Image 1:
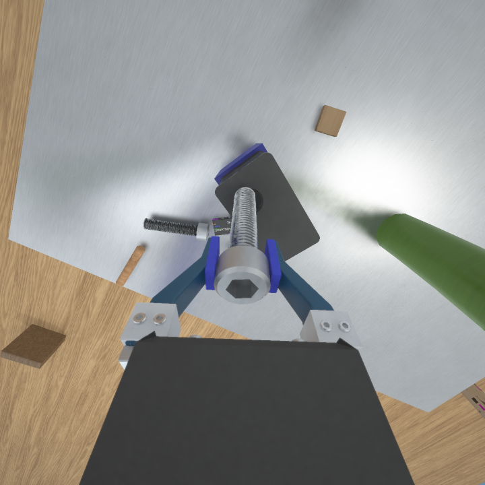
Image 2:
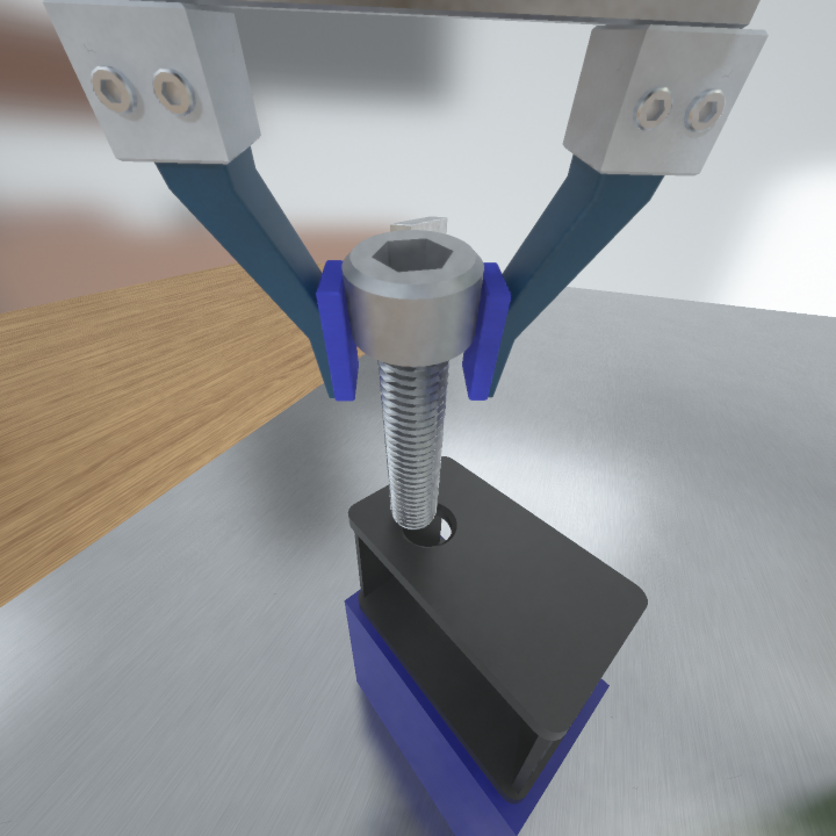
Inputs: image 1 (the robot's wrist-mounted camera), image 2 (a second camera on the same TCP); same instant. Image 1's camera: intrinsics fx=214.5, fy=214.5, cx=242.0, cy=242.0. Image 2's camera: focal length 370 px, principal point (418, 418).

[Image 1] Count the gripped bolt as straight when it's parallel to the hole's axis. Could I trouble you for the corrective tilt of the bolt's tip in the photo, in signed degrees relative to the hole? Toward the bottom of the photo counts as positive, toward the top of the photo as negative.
+14°
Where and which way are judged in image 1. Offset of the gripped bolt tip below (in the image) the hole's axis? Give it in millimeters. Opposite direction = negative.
-5.8
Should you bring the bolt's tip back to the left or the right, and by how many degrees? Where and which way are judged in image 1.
The left, 2°
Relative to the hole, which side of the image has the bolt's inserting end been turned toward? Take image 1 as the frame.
Right
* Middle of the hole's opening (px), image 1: (250, 201)
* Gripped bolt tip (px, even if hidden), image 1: (245, 196)
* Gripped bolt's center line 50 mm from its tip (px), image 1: (244, 226)
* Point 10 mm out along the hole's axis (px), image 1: (250, 204)
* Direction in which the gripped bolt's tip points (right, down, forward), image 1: [0.02, -0.62, 0.78]
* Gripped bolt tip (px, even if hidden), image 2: (413, 509)
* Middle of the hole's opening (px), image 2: (427, 522)
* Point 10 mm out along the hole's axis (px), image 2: (428, 506)
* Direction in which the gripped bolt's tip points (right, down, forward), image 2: [-0.01, 0.68, 0.73]
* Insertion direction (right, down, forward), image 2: [-0.02, 0.84, 0.54]
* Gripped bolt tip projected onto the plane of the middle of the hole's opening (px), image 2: (413, 513)
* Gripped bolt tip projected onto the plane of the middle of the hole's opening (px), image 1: (245, 195)
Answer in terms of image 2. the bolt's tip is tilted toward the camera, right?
no
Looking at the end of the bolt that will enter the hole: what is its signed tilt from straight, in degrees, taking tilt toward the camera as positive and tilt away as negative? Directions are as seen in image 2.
-14°
